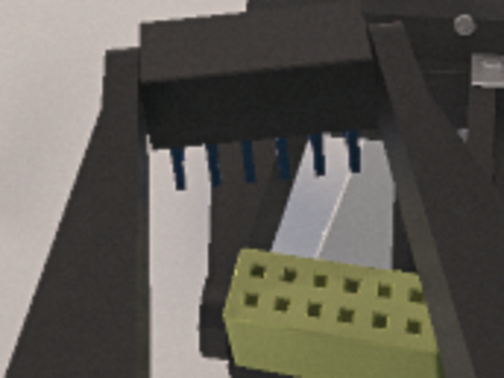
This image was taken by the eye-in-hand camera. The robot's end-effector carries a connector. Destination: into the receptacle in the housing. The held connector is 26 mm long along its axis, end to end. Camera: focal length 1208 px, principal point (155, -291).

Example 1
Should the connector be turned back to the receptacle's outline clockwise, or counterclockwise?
clockwise

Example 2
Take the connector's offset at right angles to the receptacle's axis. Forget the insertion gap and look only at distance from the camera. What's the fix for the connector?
Move it toward the camera.

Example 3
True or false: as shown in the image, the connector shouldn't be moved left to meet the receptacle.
True

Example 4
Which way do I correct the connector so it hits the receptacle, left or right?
right

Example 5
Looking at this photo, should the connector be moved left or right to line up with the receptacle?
It should be moved right.

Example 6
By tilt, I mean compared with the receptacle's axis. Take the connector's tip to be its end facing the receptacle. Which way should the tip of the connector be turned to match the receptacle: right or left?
Right

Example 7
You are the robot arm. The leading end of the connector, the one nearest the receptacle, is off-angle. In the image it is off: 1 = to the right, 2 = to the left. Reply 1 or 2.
2

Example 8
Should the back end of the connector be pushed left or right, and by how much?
Left, 4°
